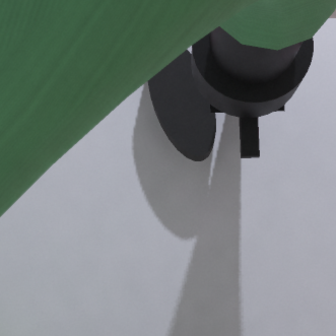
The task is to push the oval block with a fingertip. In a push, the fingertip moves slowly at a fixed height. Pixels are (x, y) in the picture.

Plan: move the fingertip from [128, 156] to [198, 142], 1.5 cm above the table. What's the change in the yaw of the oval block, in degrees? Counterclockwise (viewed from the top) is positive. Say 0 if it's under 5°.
27
